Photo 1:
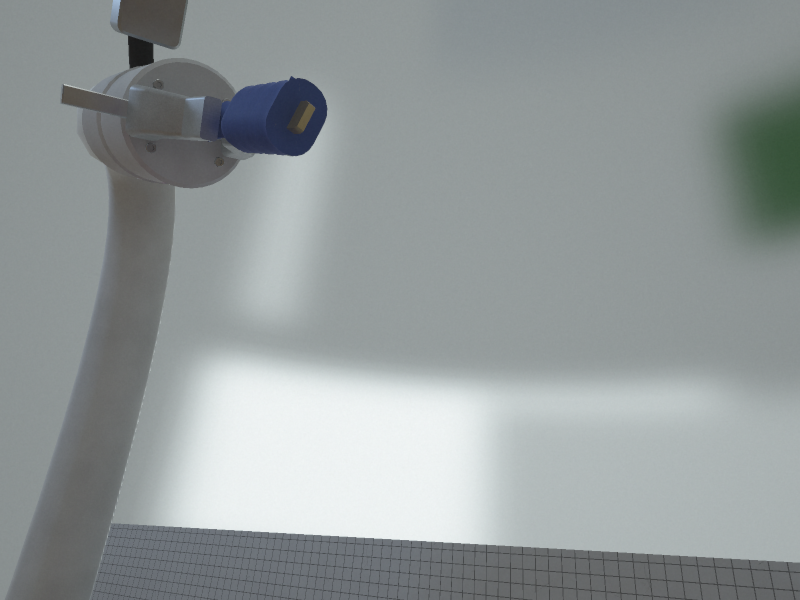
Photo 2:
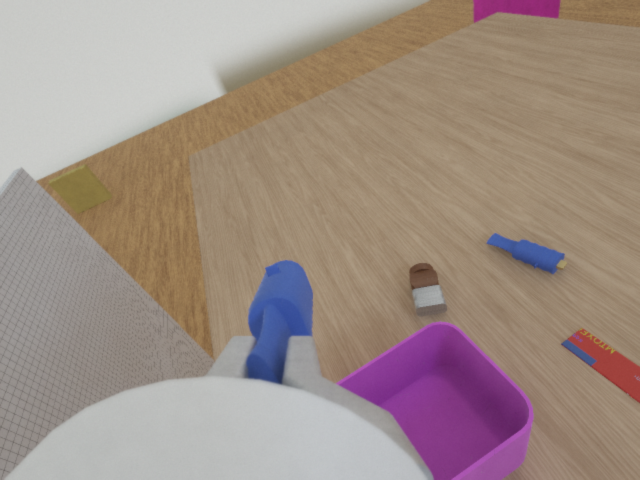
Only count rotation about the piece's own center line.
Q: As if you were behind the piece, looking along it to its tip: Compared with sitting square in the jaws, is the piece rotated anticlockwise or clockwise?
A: anticlockwise
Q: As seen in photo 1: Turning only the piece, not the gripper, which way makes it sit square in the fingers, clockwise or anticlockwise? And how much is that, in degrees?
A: 21° anticlockwise
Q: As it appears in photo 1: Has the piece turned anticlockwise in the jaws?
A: no
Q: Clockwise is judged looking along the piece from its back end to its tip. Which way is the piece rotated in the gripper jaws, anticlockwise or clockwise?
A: anticlockwise
